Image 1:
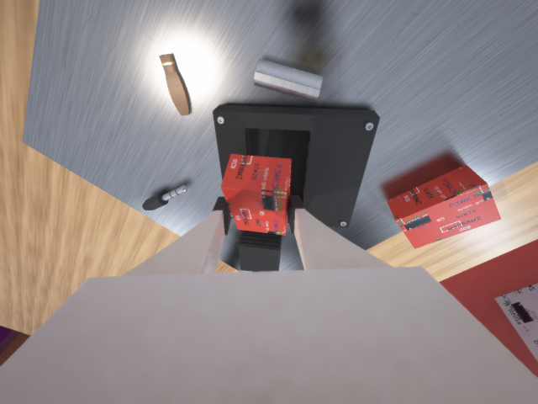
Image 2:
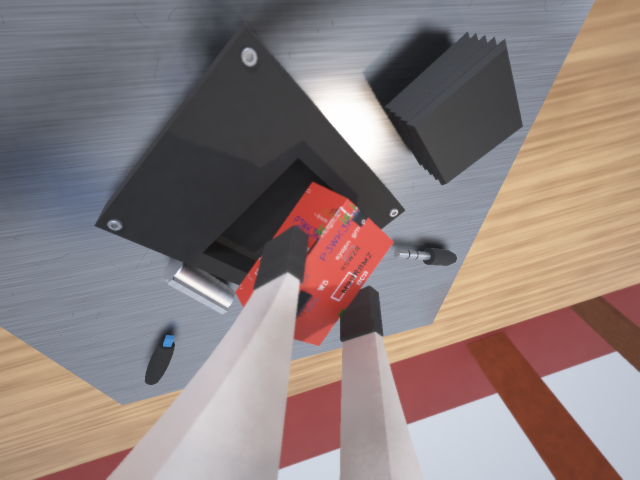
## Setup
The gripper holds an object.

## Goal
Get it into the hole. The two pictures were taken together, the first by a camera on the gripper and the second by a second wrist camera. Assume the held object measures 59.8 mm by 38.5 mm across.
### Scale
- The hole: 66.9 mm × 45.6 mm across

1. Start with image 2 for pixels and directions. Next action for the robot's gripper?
Swing the object's rear end 19 degrees left and 11 degrees away from the camera, pivoting on its leading end. Move the object 7 mm left and 5 mm toward the camera. Then guide it straight in.
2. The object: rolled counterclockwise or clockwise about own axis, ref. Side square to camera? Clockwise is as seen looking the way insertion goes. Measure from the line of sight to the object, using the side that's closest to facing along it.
Counterclockwise
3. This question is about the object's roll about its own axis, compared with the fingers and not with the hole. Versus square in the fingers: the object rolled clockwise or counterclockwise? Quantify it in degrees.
Counterclockwise, 5 degrees
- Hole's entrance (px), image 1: (276, 171)
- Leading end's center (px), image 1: (264, 183)
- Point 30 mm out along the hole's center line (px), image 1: (272, 194)
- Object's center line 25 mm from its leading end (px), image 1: (258, 213)
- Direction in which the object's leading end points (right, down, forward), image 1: [0.15, -0.85, 0.50]
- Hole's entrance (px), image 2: (282, 232)
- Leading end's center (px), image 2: (302, 253)
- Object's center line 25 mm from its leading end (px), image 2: (330, 279)
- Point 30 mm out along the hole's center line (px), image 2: (293, 276)
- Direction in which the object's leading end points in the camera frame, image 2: [-0.53, -0.40, 0.75]
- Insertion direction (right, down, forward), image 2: [-0.25, -0.66, 0.71]
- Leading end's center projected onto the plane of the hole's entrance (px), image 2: (296, 235)
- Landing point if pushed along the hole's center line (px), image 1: (266, 174)
